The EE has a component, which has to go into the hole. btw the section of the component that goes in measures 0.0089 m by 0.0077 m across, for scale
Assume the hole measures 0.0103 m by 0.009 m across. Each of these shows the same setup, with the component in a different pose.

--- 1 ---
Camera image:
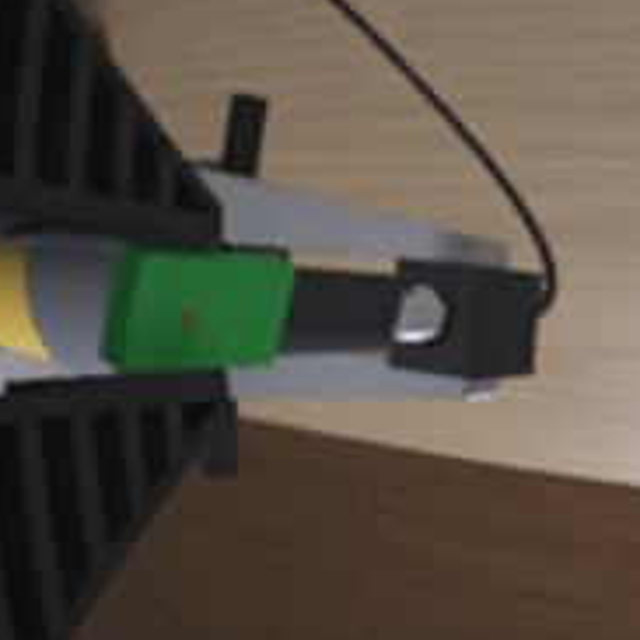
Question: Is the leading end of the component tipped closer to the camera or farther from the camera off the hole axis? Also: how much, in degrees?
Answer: Farther, 2.2 degrees

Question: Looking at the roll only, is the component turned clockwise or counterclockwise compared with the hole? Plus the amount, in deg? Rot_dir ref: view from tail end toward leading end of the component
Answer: Clockwise, 13.1 degrees

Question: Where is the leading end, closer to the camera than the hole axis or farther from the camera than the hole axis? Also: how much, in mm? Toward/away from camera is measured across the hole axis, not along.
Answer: Closer, 1.5 mm
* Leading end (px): [424, 313]

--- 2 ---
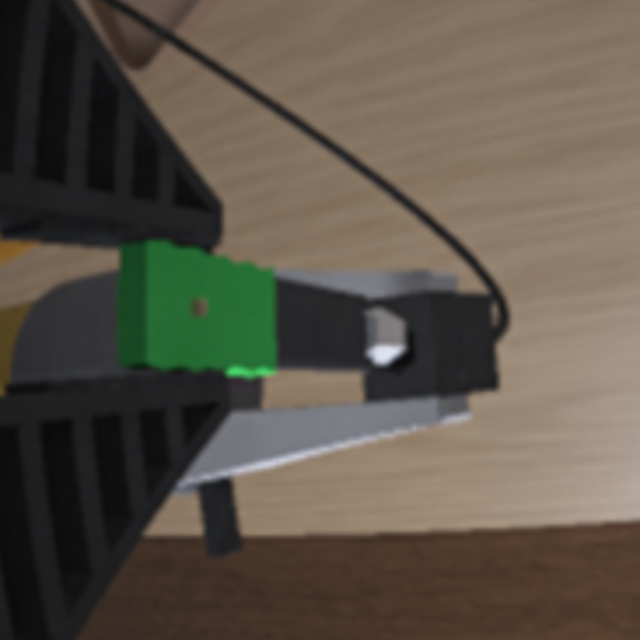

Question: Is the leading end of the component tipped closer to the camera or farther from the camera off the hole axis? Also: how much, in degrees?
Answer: Farther, 8.8 degrees

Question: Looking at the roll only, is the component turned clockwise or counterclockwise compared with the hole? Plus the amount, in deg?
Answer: Clockwise, 1.5 degrees

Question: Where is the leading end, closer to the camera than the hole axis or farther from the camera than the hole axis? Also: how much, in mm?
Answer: Closer, 6.6 mm
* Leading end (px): [385, 336]
